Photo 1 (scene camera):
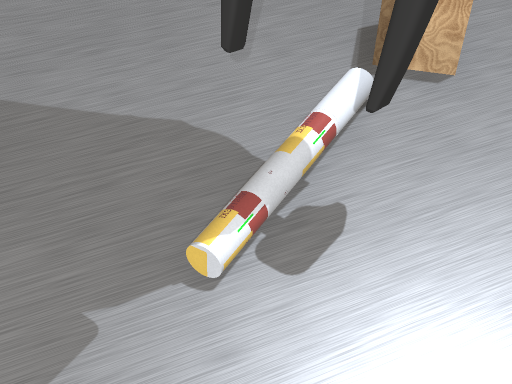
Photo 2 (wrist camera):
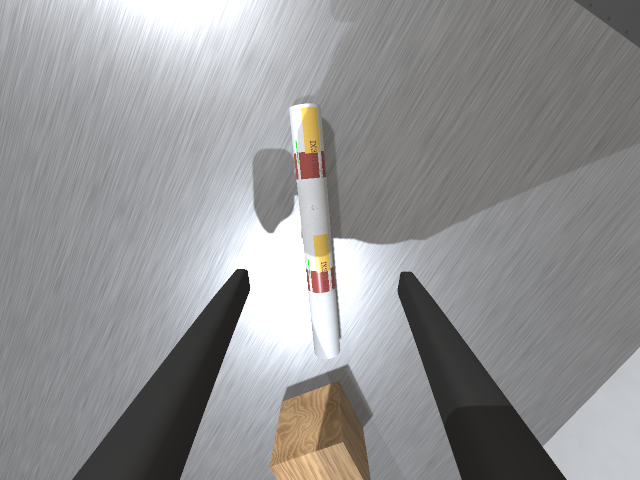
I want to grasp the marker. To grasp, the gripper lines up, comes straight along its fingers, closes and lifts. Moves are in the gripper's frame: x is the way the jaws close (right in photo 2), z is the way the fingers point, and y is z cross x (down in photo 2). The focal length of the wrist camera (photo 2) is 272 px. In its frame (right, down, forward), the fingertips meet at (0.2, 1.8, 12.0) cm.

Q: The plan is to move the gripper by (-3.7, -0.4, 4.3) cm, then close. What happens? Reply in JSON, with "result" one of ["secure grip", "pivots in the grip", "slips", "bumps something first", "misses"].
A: {"result": "bumps something first"}
